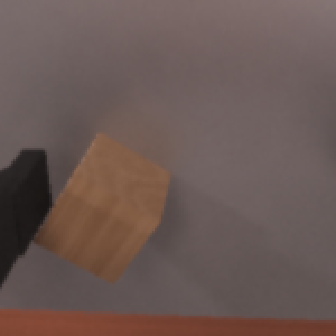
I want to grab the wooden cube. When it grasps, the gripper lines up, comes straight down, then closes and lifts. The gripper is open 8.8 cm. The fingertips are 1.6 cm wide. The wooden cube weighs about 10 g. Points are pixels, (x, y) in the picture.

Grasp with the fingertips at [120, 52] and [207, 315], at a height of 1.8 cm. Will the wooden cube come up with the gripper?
No.
